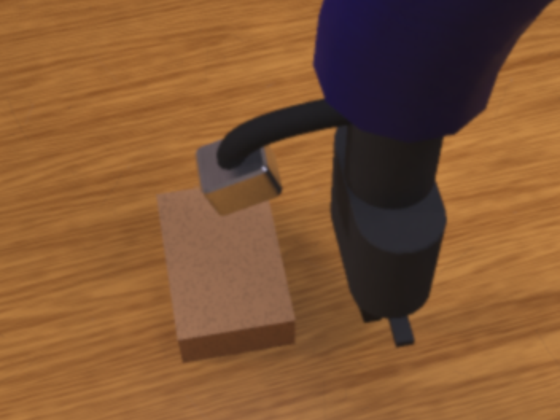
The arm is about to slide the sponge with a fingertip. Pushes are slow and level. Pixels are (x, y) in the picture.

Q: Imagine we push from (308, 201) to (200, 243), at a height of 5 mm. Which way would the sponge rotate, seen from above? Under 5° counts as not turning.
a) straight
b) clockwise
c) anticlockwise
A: c
